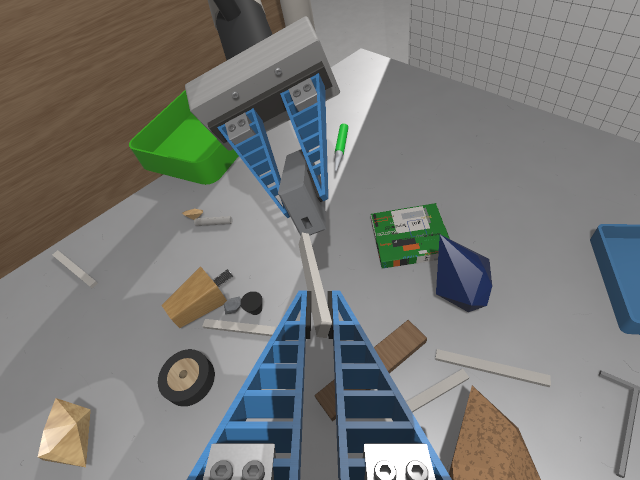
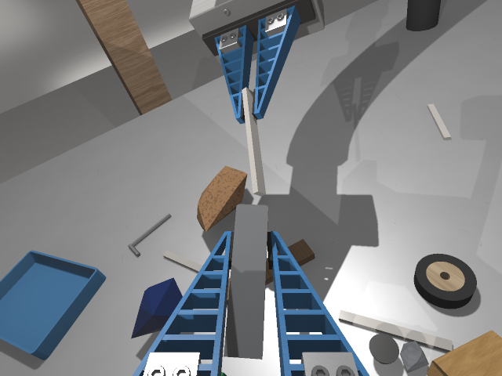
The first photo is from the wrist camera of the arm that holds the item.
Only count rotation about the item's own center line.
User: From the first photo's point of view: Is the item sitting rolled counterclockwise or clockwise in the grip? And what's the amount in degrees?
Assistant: 15 degrees clockwise
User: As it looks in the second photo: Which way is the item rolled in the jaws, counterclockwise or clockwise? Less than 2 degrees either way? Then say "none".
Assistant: counterclockwise
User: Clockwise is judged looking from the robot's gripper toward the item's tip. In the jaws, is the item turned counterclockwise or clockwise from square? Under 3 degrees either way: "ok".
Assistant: clockwise
